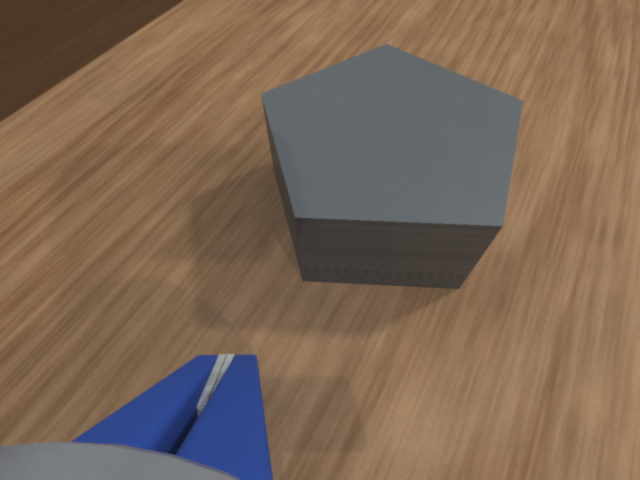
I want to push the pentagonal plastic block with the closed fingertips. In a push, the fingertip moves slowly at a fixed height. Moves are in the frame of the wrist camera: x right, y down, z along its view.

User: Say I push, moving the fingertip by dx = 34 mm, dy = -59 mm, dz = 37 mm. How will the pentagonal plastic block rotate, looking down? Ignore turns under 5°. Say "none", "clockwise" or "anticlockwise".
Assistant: clockwise

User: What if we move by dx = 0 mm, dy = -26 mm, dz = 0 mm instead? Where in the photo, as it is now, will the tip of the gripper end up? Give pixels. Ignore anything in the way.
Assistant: (227, 268)

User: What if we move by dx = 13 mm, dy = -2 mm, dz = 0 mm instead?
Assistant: (272, 354)

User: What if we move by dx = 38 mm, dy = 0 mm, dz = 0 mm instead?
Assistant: (363, 360)

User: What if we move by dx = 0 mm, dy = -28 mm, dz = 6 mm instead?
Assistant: (232, 259)

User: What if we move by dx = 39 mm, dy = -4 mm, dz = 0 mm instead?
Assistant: (366, 346)

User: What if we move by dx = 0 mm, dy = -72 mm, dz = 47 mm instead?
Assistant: (256, 143)

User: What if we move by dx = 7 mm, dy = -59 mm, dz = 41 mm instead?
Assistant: (271, 174)
